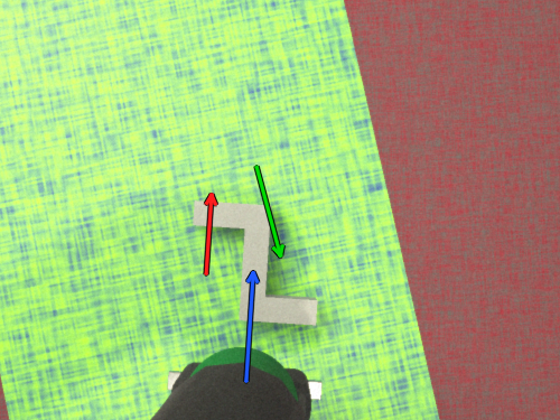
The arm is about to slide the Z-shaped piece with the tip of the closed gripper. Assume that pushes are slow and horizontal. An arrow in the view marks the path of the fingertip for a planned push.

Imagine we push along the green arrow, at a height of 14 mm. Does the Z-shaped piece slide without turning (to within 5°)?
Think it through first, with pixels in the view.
The push goes from (256, 166) to (280, 255).
In the view, it goes mostly down.
The center of mass is at (255, 262).
The push's line passes right of the center of mass.
Pushing down, right of the center of mass, turns it clockwise.
Answer: No
